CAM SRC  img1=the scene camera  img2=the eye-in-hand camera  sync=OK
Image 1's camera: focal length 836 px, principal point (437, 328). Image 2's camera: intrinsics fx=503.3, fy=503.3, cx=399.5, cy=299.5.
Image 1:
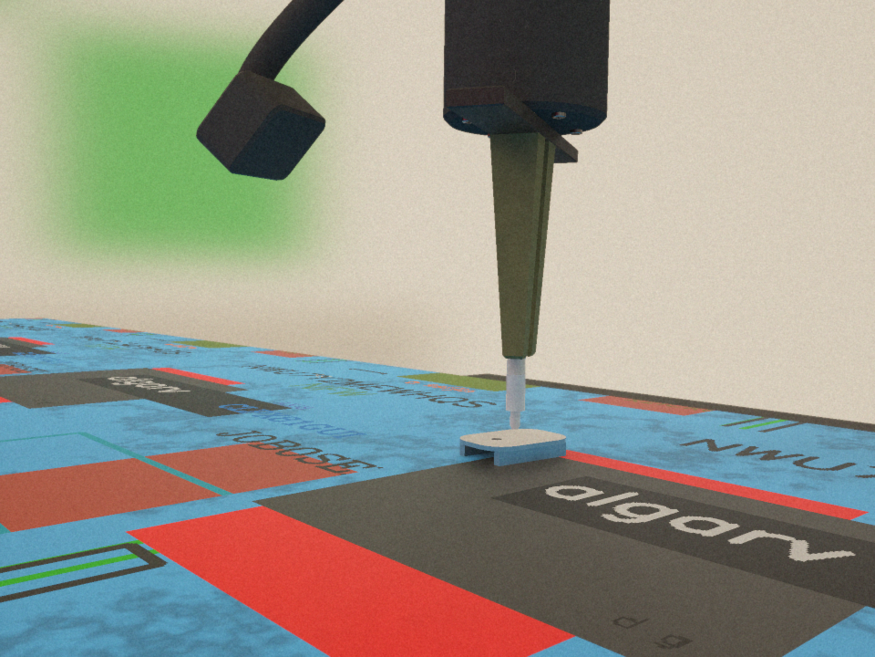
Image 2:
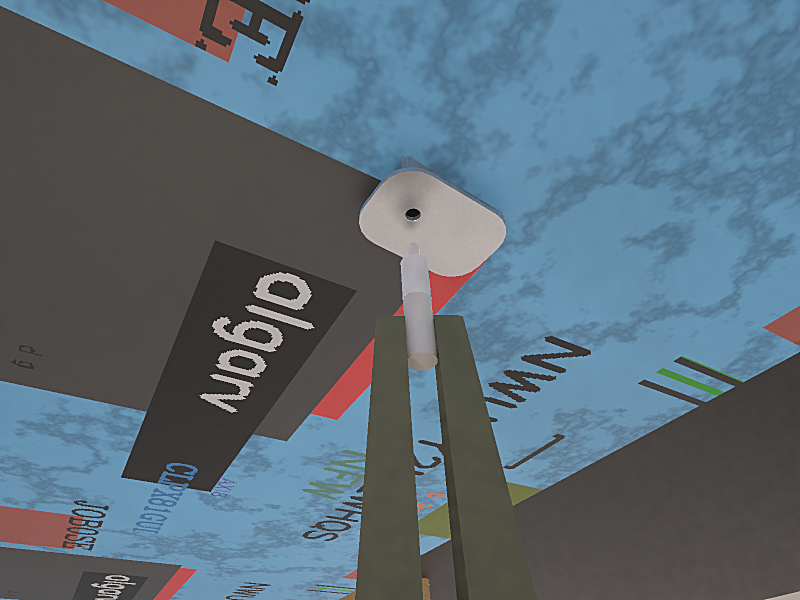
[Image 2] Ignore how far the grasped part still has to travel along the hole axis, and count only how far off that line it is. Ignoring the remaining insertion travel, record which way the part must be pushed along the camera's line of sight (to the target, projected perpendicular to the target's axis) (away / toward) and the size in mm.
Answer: Toward, 7.3 mm
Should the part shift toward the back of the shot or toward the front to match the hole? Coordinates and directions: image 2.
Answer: Toward the front
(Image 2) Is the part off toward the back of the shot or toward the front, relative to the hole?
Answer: Toward the back
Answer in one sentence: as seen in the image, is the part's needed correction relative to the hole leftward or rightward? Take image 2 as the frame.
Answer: Its needed correction is rightward.
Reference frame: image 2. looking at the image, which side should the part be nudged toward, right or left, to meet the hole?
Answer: right
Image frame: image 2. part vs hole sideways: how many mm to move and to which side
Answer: 0.9 mm, right
